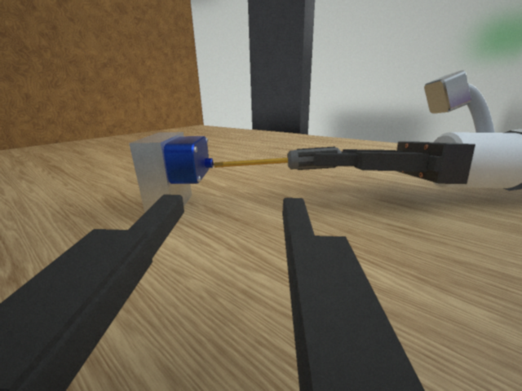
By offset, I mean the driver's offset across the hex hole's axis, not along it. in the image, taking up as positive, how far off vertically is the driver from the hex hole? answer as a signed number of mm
-2 mm
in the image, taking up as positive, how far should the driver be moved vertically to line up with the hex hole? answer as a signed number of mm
+2 mm
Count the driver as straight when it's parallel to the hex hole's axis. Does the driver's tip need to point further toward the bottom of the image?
No
